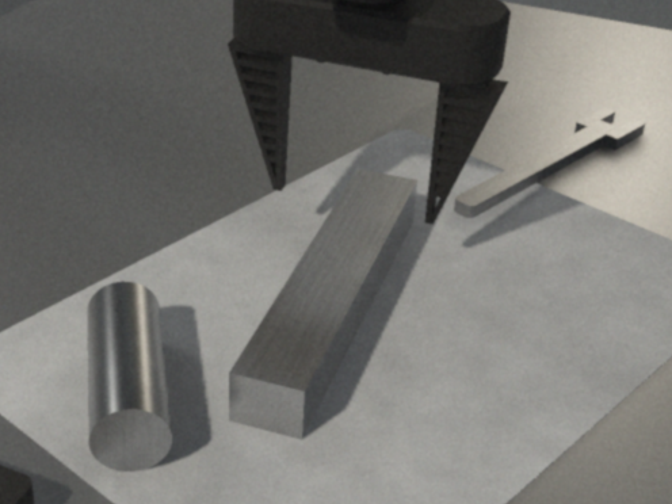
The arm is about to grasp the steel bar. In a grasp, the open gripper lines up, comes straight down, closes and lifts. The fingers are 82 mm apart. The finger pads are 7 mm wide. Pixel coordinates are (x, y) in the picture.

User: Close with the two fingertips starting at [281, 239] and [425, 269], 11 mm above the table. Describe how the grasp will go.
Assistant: It swings in the fingers, since they grip too far from its center of mass.
